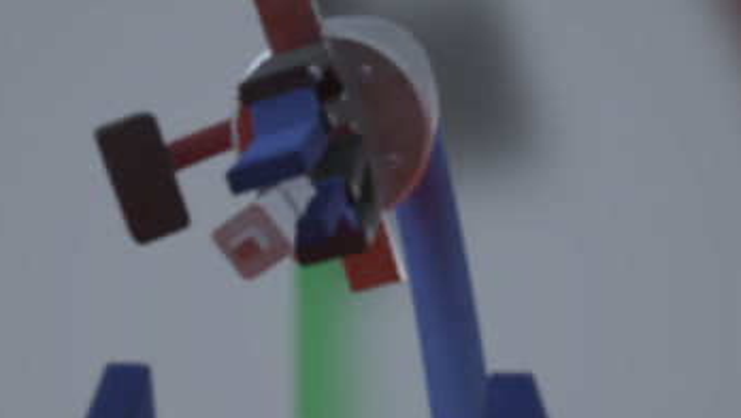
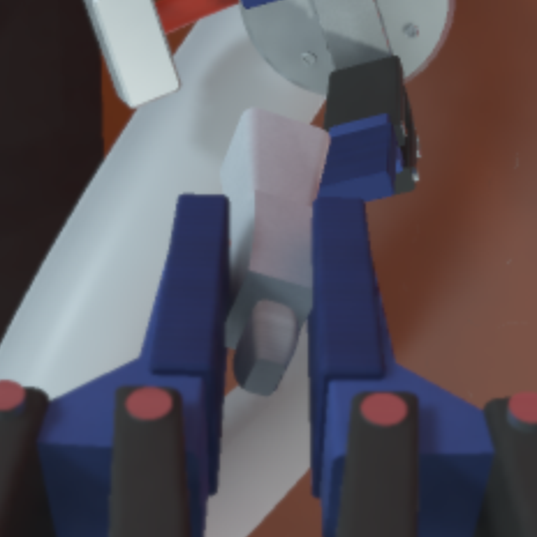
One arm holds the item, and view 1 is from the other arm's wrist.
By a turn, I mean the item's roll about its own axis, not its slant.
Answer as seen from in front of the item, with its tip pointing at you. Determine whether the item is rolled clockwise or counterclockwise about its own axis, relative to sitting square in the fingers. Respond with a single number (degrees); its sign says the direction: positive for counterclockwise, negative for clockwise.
19

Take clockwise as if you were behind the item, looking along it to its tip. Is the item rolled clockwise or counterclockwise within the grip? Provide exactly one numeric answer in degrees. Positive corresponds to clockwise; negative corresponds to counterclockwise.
19

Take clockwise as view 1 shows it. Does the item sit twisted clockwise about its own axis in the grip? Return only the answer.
No

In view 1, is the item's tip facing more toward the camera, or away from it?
Toward
